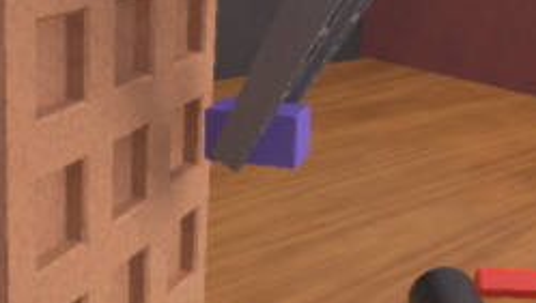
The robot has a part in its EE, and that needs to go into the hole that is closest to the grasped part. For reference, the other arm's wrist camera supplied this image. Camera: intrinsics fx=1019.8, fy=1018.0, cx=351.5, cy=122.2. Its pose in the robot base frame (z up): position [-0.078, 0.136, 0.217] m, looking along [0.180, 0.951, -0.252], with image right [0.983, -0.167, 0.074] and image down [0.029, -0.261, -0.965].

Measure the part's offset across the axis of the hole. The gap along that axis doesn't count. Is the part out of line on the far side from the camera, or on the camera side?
On the camera side, 3.8 mm.

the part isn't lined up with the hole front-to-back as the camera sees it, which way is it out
forward, toward the camera

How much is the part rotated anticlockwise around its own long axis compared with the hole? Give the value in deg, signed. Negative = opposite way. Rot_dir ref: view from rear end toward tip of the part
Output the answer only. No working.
0

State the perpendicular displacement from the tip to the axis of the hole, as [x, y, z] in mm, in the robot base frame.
[0.9, 2.1, -5.5]

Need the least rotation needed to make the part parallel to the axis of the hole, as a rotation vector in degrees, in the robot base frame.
[1, 2, -2]

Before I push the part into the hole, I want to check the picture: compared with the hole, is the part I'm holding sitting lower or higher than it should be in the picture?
higher

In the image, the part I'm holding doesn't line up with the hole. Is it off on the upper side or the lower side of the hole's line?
upper

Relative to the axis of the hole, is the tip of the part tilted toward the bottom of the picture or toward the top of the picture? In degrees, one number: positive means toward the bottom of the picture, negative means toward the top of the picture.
+3

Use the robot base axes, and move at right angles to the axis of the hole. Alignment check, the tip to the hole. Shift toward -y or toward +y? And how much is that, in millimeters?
+y, 2.1 mm
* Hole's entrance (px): (187, 140)
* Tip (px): (212, 128)
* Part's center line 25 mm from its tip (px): (298, 135)
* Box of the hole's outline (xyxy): [171, 98, 202, 185]
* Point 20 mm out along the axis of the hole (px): (252, 150)
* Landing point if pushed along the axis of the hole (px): (184, 124)
